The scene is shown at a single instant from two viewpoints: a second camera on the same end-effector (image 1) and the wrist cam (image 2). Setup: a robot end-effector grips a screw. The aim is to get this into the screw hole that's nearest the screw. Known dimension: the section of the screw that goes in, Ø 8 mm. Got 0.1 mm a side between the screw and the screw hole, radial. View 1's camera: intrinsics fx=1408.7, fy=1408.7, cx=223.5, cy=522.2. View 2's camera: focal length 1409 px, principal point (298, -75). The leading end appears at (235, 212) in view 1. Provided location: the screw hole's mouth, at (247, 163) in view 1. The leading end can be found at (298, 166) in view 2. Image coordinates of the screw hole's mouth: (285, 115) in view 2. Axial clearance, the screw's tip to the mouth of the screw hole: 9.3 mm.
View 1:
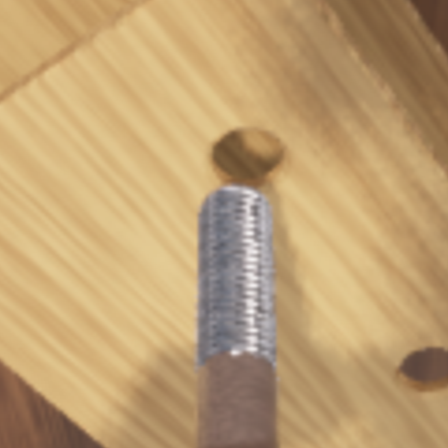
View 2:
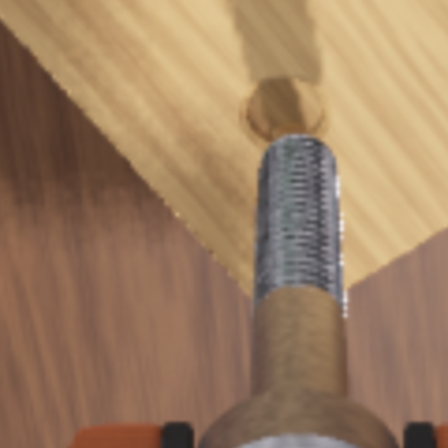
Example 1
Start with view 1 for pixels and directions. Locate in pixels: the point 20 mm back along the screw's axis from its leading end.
(236, 344)
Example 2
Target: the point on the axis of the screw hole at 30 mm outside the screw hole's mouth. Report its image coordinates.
(250, 354)
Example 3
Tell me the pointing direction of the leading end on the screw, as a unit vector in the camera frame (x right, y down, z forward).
[0.00, -0.78, 0.63]
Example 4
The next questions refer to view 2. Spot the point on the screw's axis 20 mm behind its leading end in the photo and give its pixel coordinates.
(298, 288)
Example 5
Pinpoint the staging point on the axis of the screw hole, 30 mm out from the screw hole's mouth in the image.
(281, 287)
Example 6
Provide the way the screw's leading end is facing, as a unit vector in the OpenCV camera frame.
[0.00, -0.36, 0.93]
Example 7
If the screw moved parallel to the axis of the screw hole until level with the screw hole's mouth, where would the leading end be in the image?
(298, 120)
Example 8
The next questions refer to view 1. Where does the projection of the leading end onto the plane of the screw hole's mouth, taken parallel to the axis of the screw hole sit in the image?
(234, 158)
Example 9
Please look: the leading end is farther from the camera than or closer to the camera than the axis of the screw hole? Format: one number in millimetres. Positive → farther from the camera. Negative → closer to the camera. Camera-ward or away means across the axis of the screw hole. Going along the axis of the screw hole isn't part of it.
-1
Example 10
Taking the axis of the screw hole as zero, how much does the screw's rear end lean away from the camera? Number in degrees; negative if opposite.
0
